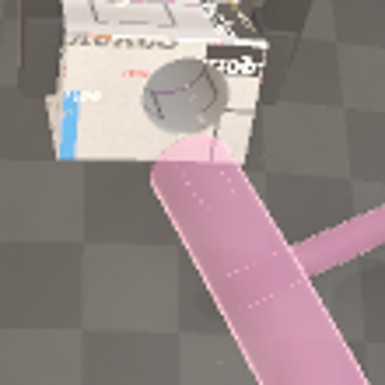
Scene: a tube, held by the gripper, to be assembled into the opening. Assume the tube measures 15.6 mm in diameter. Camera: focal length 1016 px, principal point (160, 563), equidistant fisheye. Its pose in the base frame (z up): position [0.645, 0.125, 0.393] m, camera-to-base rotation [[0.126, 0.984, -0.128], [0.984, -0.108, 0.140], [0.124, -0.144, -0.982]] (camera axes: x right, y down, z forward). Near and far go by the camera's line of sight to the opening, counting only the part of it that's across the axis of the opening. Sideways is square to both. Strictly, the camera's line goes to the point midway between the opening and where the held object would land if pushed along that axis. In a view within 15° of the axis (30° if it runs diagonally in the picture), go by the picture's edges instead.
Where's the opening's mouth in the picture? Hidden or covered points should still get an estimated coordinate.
(185, 97)

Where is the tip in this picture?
(187, 162)

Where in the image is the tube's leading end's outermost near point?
(179, 140)

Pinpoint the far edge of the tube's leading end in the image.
(194, 183)

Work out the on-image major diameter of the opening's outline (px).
88 px

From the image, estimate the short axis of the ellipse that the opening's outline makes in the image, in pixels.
76 px

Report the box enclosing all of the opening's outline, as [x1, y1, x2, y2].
[142, 58, 229, 135]

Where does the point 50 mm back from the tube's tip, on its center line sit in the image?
(310, 378)

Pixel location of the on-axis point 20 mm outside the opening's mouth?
(207, 145)

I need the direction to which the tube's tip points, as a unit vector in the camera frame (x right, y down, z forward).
[-0.38, -0.87, 0.31]

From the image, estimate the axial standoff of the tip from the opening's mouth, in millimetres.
14.0 mm

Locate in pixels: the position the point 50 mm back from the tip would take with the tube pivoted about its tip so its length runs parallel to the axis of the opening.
(250, 329)

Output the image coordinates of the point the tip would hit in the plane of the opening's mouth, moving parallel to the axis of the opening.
(174, 128)

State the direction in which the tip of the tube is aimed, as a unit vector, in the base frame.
[-0.94, -0.24, -0.22]

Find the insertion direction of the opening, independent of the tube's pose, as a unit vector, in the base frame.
[-0.87, 0.01, -0.50]

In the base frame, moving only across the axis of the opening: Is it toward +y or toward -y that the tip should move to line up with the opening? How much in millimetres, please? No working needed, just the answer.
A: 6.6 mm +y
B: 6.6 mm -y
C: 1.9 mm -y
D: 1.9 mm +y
D

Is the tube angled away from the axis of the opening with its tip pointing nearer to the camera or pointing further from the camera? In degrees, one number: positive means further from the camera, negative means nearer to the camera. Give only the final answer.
-21

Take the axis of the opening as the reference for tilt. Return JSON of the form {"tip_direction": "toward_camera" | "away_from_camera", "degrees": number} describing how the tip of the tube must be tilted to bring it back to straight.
{"tip_direction": "away_from_camera", "degrees": 21}

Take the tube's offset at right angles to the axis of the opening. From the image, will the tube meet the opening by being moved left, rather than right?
No

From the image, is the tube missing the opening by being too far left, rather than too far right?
Yes

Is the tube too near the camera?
No

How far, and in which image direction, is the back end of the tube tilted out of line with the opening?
7° to the right
